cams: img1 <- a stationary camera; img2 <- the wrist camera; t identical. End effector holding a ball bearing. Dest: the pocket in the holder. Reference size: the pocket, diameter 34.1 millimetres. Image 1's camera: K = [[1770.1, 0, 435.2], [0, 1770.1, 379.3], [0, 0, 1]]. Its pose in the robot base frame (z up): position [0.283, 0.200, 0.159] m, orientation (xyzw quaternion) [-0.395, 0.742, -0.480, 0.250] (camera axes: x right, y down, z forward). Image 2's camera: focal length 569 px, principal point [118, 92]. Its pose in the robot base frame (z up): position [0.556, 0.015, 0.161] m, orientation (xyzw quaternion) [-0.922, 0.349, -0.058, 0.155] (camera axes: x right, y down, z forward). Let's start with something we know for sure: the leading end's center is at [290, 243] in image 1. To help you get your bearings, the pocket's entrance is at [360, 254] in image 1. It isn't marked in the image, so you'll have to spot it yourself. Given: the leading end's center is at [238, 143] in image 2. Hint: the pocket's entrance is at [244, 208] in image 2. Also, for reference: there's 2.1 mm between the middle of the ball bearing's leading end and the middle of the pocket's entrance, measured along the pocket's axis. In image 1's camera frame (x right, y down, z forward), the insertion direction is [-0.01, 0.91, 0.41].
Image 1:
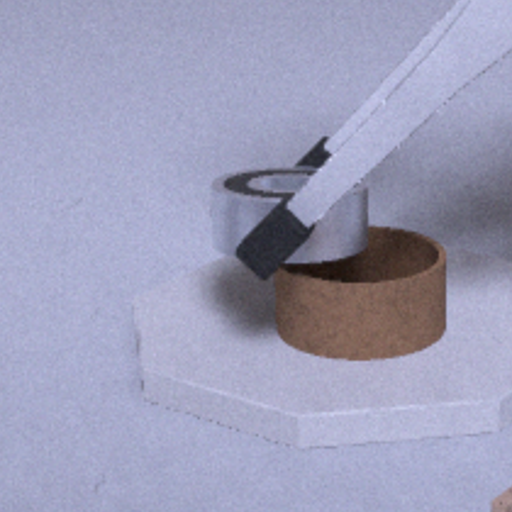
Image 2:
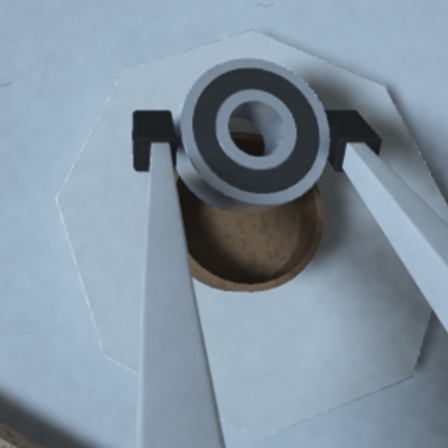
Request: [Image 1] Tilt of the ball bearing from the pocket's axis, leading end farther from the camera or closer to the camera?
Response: closer
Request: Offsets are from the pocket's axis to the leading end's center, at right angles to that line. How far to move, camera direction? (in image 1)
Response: 2.2 mm toward the camera.
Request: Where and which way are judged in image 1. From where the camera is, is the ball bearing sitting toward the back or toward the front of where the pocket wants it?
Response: back
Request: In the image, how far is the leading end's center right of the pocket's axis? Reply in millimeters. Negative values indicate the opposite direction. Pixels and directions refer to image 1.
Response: -15.1
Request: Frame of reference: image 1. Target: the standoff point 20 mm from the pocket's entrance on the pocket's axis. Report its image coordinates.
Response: [359, 166]
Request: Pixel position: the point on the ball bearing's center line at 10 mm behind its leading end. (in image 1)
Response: [290, 197]
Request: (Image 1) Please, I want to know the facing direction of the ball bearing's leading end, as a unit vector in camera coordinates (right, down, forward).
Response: [-0.01, 0.95, 0.32]
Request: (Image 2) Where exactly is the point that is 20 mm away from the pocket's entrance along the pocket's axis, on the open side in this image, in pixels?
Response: [265, 195]
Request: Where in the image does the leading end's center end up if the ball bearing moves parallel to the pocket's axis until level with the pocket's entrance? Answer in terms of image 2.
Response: [237, 145]
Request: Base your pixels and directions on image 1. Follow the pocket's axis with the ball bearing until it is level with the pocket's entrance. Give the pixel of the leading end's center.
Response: [290, 252]
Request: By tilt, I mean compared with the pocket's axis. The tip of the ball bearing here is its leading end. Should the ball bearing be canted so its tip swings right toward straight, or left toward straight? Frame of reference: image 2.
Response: Right
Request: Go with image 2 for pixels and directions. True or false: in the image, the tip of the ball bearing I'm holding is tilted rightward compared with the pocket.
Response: False
